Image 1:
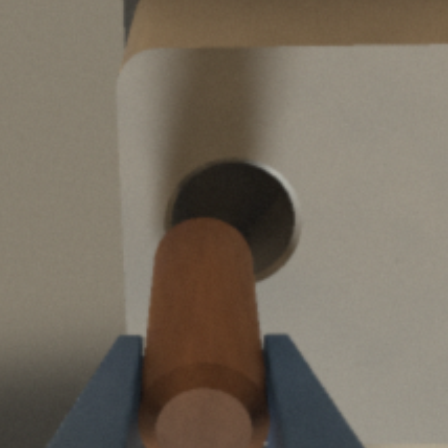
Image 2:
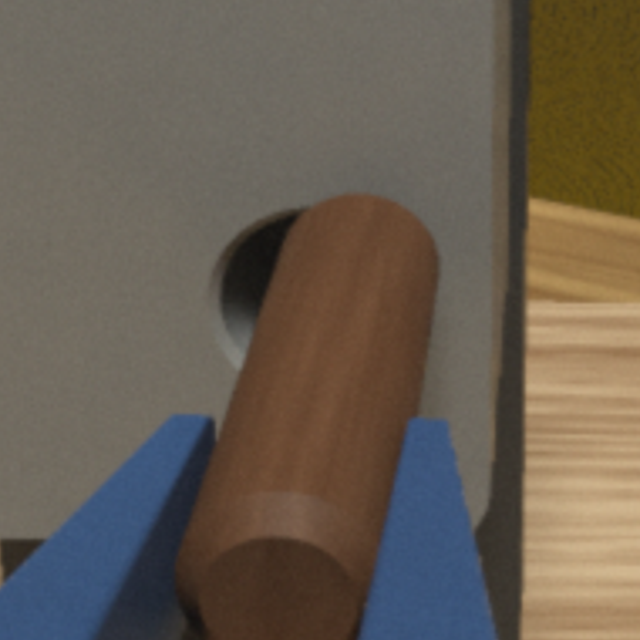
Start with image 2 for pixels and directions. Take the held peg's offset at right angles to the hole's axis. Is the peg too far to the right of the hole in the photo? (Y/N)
Y
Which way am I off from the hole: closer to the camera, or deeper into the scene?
Closer to the camera.
